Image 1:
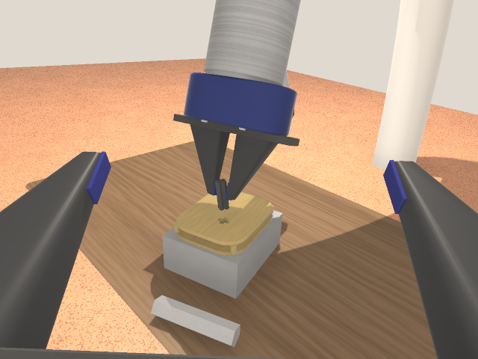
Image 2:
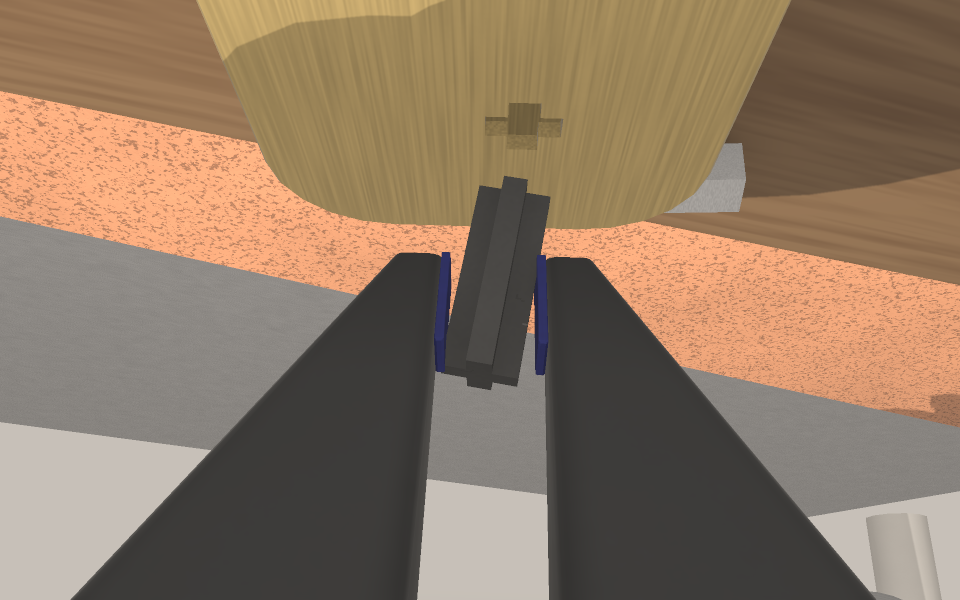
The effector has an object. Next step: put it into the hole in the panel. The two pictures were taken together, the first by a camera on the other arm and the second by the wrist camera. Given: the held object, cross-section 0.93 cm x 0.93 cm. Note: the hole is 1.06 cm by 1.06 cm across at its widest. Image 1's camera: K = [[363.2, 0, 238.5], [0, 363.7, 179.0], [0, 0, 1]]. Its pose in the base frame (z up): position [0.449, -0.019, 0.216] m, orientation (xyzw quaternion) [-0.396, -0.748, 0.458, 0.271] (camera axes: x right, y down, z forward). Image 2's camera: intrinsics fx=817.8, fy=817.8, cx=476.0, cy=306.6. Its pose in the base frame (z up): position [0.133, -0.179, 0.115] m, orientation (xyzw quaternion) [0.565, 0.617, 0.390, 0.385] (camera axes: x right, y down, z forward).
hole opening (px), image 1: (223, 220)
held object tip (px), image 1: (223, 208)
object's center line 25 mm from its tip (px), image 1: (220, 181)
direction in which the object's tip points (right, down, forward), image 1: [0.09, 0.93, 0.36]
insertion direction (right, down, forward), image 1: [-0.04, 0.90, 0.43]
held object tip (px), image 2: (514, 197)
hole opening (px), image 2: (523, 127)
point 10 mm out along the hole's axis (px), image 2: (522, 189)
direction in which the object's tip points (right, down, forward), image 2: [0.19, -0.90, 0.40]
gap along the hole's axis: 12 mm
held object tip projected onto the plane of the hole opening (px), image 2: (516, 122)
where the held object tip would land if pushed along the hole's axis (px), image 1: (223, 219)

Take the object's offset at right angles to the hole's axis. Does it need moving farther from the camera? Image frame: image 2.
Yes.

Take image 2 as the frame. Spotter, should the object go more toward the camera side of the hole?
No

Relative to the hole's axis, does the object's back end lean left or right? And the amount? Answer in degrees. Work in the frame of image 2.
left, 8.7°

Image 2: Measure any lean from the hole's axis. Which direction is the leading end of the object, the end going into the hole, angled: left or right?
right

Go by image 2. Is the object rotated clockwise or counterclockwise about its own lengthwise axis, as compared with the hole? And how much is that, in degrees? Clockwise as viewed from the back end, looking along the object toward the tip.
0.0°

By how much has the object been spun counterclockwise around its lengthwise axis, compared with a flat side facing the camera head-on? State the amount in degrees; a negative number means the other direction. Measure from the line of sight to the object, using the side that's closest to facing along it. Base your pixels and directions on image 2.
+3.8

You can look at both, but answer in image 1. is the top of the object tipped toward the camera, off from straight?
no

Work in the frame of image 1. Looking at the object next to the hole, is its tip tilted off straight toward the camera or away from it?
Its tip is tilted off toward the camera.
